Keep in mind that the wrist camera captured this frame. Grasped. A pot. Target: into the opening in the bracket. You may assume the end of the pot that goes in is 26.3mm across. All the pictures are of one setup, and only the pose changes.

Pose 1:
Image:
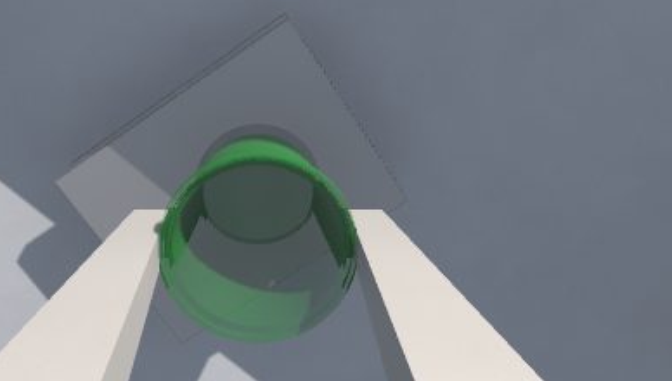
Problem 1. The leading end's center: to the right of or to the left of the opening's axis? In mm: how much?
0.0 mm

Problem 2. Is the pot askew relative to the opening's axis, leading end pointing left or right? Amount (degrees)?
0.0 degrees

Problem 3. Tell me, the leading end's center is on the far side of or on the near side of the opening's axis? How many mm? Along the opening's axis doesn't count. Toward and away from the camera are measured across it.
0.0 mm
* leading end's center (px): (258, 191)
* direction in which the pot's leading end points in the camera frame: [0.00, -0.31, 0.95]

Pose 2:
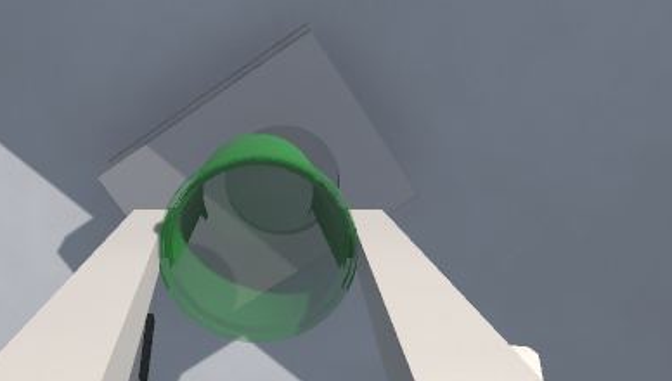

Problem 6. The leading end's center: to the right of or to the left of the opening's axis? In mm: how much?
left, 6.1 mm

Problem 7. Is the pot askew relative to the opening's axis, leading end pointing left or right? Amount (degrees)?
0.0 degrees

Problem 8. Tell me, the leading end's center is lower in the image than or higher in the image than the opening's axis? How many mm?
higher, 3.9 mm
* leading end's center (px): (258, 191)
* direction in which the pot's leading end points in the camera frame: [0.00, -0.31, 0.95]

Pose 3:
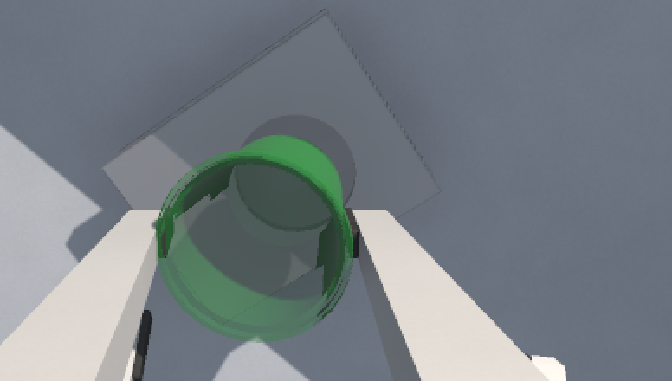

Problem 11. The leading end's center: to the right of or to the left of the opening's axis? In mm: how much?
left, 2.4 mm

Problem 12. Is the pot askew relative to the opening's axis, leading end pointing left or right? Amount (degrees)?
right, 5.9 degrees

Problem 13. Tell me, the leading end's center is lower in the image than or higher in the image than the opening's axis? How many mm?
lower, 0.8 mm
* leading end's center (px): (282, 192)
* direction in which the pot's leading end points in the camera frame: [0.17, -0.30, 0.94]

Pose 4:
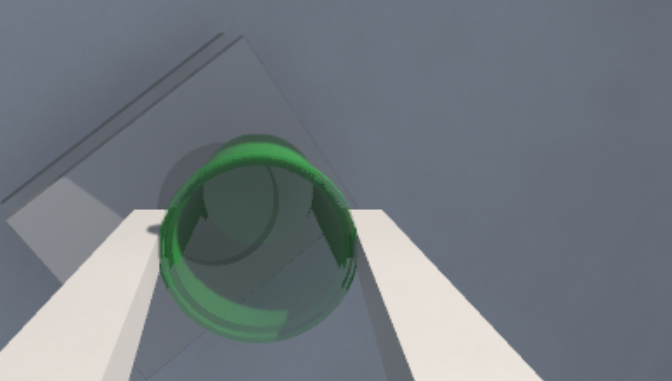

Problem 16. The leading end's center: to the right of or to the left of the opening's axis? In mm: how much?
right, 7.5 mm

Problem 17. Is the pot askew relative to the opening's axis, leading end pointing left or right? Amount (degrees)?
right, 19.1 degrees

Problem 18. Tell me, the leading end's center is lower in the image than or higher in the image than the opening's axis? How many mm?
higher, 3.5 mm
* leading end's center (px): (258, 191)
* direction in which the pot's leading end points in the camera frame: [0.00, -0.31, 0.95]

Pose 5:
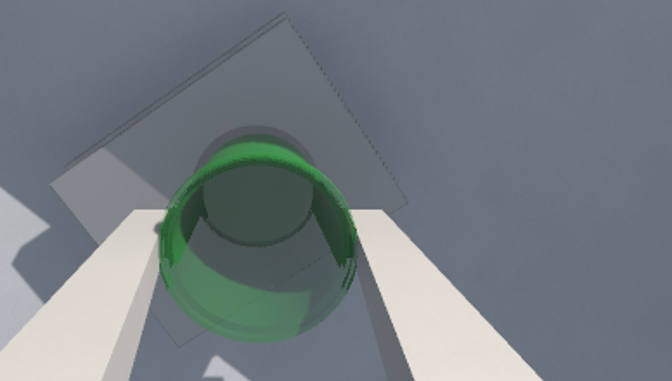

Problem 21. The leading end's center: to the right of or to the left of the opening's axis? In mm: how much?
right, 0.5 mm

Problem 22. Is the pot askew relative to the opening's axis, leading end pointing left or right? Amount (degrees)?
0.0 degrees

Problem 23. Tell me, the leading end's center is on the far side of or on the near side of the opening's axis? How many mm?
far side, 0.3 mm
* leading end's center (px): (258, 191)
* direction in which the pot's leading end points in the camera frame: [0.00, -0.31, 0.95]
